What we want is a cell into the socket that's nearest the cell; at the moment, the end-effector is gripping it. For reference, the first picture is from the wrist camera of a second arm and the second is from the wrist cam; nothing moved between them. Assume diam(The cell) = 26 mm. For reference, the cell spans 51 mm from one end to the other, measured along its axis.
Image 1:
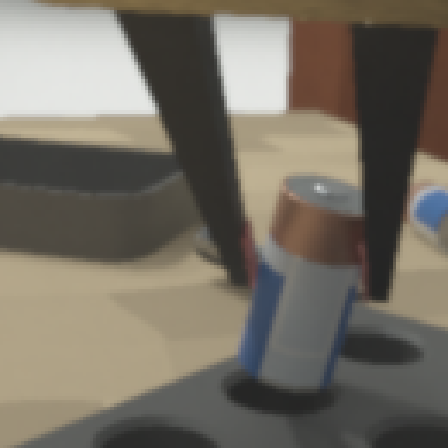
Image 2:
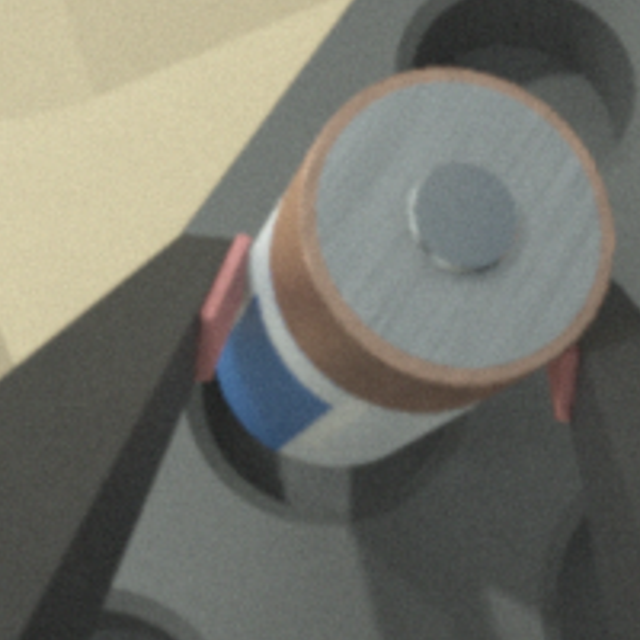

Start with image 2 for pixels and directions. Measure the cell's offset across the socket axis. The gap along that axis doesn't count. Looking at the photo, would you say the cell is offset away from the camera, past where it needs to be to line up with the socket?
Yes
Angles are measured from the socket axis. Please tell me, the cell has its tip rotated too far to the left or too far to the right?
Too far to the left.
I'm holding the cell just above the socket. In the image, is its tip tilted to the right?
No
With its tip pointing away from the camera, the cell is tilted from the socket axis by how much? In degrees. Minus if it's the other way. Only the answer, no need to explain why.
6
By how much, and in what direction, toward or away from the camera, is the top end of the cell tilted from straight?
6° toward the camera
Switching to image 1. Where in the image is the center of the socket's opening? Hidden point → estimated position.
(281, 388)
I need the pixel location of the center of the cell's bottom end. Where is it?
(284, 365)
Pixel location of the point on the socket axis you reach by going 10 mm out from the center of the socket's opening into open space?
(282, 352)
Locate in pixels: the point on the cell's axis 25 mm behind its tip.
(307, 281)
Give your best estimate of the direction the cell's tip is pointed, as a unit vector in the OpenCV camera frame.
[-0.22, 0.93, 0.29]
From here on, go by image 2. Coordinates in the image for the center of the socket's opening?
(327, 377)
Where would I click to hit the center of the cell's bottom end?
(331, 346)
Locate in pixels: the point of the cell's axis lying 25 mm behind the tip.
(385, 293)
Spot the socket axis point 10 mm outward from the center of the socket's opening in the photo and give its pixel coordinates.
(326, 350)
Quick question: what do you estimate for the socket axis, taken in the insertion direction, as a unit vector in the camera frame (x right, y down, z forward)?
[-0.01, 0.47, 0.88]
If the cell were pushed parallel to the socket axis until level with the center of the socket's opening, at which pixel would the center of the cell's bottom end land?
(331, 362)
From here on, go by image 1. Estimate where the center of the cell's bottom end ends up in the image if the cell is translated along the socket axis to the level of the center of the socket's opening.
(283, 386)
